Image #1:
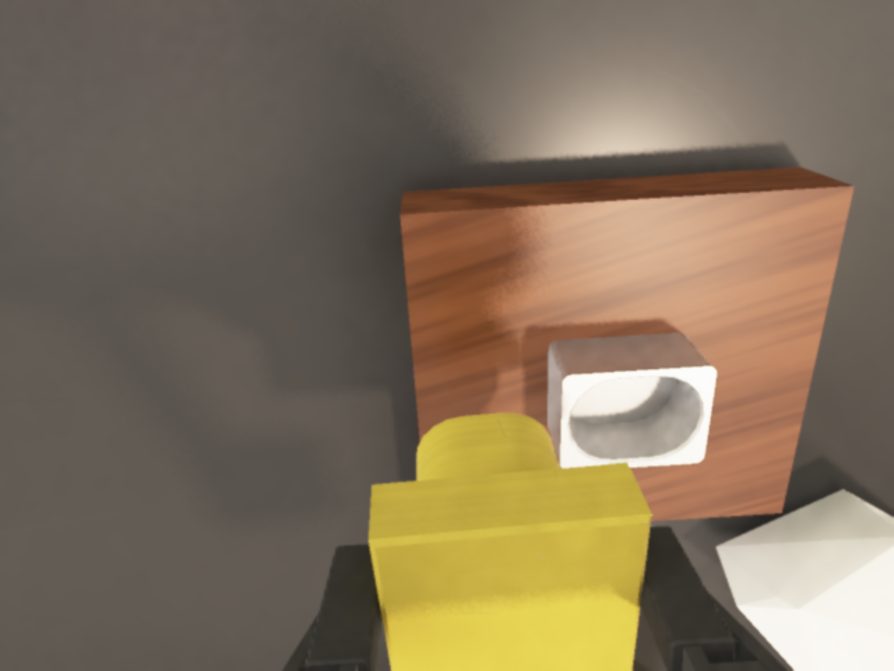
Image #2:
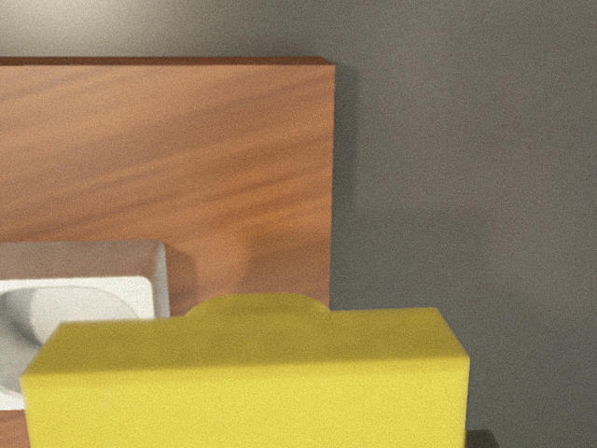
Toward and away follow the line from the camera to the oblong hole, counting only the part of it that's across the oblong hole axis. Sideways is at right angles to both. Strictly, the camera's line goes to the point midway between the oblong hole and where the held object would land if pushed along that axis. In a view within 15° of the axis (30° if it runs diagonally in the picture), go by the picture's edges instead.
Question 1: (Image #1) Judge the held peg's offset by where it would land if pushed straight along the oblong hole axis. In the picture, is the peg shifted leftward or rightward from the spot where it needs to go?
It's shifted leftward.
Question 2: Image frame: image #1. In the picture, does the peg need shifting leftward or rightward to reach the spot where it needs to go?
It needs shifting rightward.
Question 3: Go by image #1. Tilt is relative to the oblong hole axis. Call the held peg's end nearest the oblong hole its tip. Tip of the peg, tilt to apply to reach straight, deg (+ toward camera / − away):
-4°
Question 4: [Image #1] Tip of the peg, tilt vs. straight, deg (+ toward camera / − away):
4°
